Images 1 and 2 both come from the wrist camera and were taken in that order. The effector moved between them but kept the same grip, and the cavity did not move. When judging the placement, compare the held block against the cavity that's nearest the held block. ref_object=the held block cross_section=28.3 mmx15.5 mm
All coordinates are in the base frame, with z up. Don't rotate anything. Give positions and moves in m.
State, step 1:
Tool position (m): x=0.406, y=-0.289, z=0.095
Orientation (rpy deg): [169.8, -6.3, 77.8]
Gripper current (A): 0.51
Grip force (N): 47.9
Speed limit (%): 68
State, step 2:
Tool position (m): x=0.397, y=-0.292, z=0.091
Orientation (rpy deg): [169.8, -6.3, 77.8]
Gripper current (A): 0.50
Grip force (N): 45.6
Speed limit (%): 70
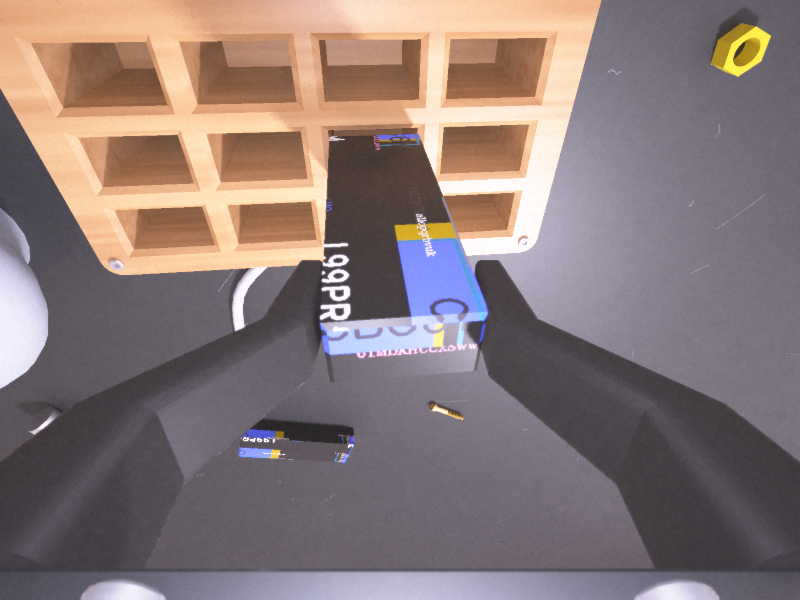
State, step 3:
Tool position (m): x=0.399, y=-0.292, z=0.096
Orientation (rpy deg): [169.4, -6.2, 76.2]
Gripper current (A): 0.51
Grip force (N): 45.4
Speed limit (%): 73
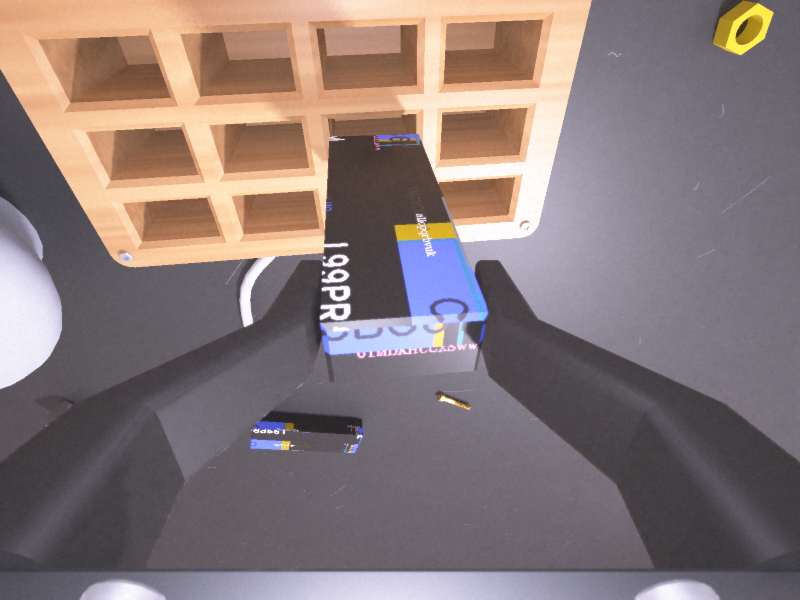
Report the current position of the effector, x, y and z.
x=0.399, y=-0.292, z=0.096
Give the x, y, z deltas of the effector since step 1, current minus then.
x=-0.007, y=-0.003, z=0.001
